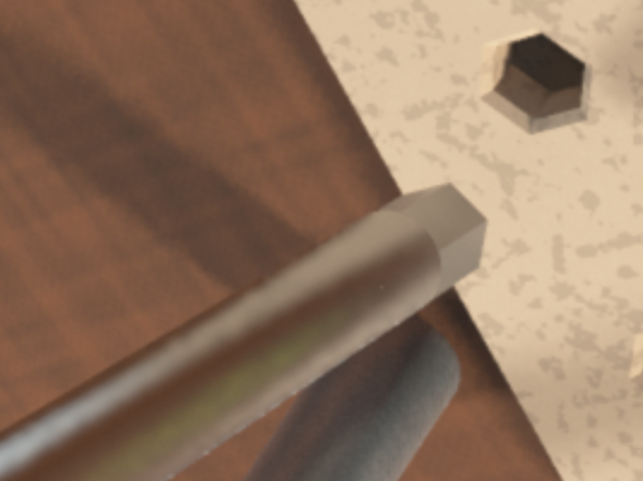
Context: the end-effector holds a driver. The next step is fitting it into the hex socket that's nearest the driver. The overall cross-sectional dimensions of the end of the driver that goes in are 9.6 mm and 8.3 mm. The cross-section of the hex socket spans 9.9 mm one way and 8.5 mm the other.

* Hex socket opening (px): [534, 82]
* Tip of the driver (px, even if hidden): [444, 228]
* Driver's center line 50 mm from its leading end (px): [132, 426]
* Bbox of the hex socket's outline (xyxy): [489, 39, 581, 123]
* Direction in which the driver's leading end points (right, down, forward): [0.66, -0.35, 0.67]
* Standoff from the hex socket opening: 18.0 mm
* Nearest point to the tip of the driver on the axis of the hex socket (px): [464, 186]
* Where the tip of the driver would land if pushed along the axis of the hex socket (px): [514, 124]
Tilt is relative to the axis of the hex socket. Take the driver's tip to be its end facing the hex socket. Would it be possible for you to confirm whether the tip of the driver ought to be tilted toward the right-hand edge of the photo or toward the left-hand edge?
It ought to be tilted toward the left-hand edge.
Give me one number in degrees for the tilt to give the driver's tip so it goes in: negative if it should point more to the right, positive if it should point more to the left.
+13°
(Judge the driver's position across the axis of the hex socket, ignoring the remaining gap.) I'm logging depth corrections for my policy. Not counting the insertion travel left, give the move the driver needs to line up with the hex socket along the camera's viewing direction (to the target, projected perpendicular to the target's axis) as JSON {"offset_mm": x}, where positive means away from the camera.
{"offset_mm": -5.4}
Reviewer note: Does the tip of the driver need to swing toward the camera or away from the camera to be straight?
The tip needs to swing 11° toward the camera.
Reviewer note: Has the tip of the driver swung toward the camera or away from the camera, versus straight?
The tip has swung 11° away from the camera.
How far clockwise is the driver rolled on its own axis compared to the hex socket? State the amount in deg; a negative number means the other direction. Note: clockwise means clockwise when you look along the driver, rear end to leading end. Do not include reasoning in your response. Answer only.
0
